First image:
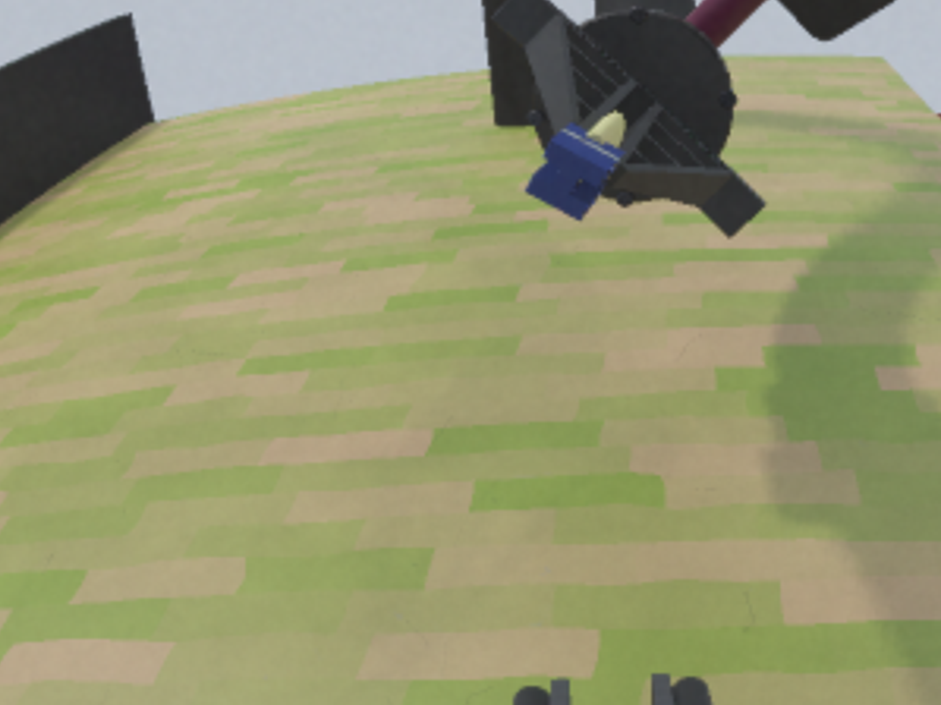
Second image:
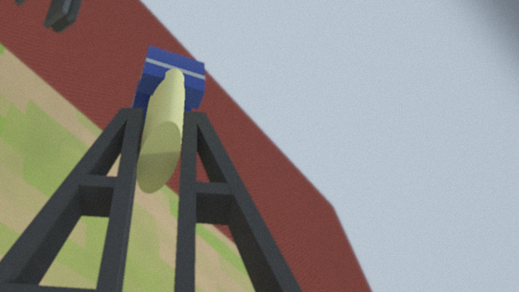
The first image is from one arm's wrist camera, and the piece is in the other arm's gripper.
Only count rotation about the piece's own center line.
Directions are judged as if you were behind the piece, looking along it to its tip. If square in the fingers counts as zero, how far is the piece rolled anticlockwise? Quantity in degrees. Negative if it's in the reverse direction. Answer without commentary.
-15
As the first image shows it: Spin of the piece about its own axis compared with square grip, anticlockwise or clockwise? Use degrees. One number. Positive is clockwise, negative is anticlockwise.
-15
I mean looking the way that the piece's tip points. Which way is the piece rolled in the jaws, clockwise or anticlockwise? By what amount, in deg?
clockwise, 15°
